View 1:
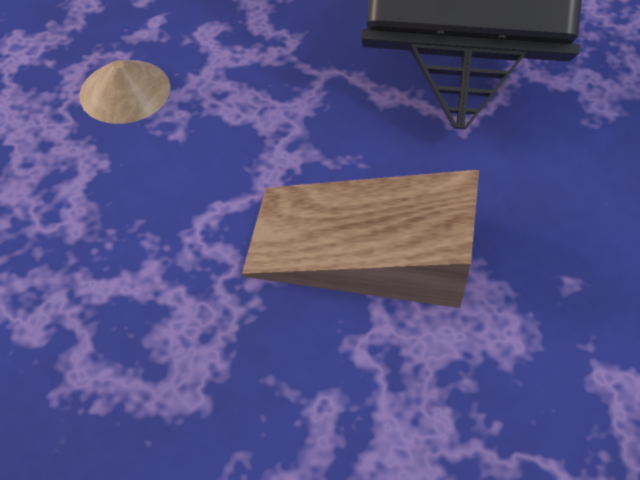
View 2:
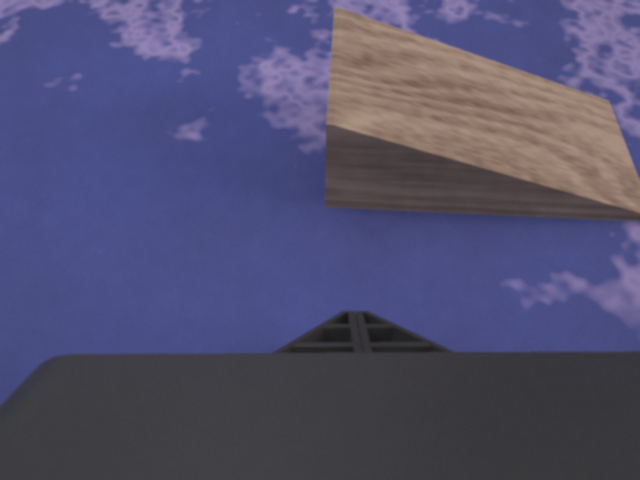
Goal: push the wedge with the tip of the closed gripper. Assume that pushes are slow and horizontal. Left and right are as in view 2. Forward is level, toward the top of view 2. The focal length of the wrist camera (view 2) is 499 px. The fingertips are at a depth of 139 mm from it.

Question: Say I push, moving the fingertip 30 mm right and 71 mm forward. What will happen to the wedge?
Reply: It slides along with almost no turn.
